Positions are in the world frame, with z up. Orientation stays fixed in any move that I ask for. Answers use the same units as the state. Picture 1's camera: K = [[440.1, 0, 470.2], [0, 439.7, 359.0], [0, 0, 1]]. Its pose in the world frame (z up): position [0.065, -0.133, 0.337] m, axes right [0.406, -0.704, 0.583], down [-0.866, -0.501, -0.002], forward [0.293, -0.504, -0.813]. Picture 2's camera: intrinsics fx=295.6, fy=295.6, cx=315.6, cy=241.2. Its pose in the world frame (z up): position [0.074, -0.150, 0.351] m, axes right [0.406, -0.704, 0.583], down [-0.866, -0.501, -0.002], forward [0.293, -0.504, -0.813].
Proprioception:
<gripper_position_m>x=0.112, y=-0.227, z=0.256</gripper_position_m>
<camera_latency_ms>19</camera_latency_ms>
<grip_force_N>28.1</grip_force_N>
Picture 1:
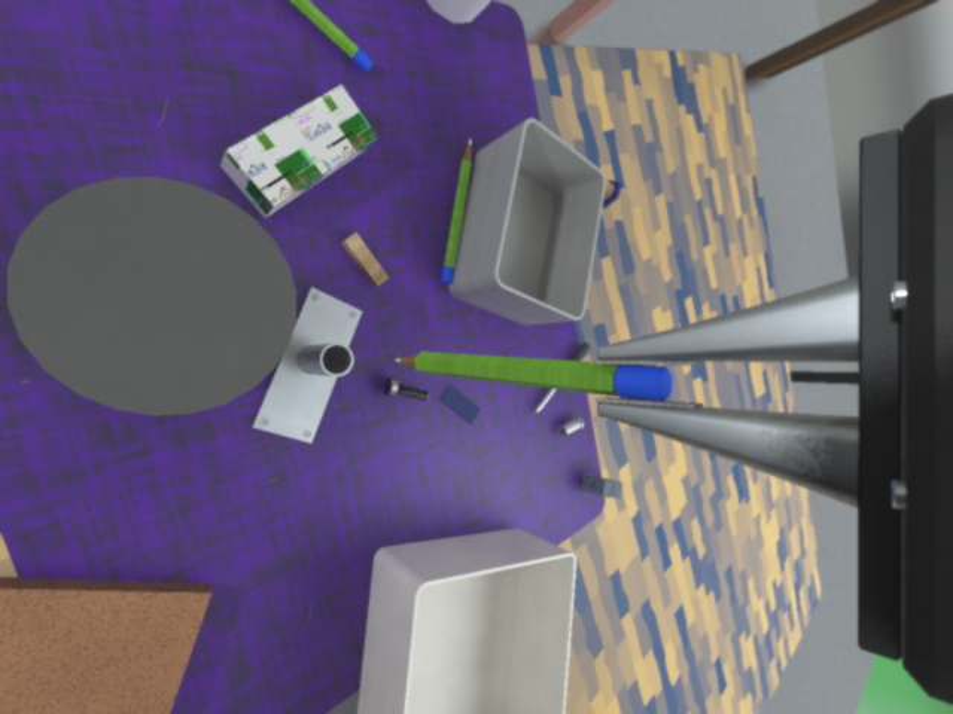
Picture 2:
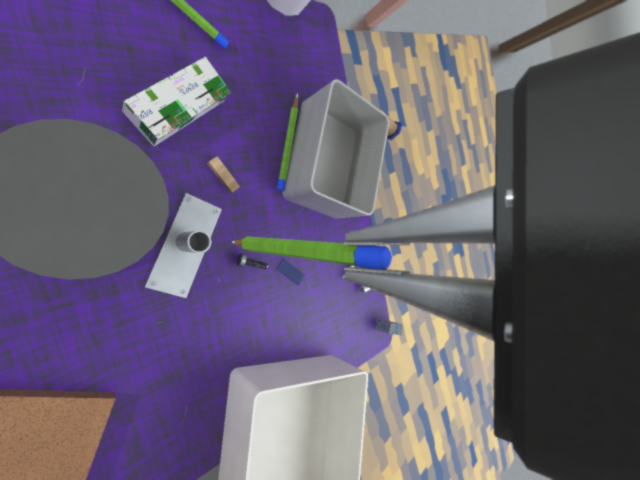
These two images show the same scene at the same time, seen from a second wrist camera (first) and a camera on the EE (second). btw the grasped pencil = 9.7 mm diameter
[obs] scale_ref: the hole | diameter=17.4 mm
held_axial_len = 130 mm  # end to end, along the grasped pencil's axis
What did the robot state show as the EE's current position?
x=0.112, y=-0.227, z=0.256
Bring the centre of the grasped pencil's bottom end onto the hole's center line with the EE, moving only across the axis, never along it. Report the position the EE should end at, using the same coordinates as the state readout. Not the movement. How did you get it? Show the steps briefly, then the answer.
Now at x=0.112, y=-0.227, z=0.256
Move by x=-0.003, y=0.005, z=0.000
x: 0.112 - 0.003 = 0.109
y: -0.227 + 0.005 = -0.222
z: 0.256 + 0.000 = 0.256
Answer: x=0.109, y=-0.222, z=0.256
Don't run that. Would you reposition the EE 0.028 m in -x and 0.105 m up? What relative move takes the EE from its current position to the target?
x=-0.028, y=0.000, z=0.105
